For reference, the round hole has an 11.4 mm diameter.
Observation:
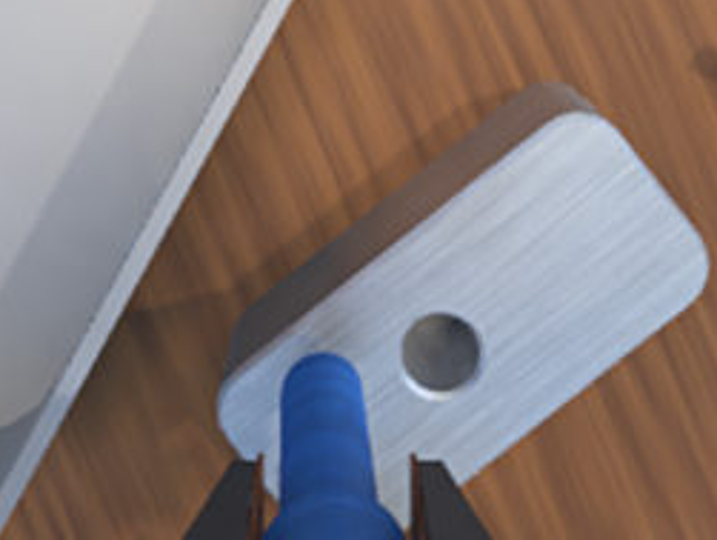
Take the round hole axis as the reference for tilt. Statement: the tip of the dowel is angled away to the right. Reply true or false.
false

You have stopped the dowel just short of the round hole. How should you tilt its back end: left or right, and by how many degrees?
Left, 4°

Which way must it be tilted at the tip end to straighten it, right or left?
right

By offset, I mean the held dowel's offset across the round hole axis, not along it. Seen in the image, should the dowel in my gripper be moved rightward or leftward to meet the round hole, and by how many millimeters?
Rightward, 16.9 mm

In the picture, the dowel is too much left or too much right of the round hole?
Too much left

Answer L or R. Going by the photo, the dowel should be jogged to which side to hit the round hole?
R
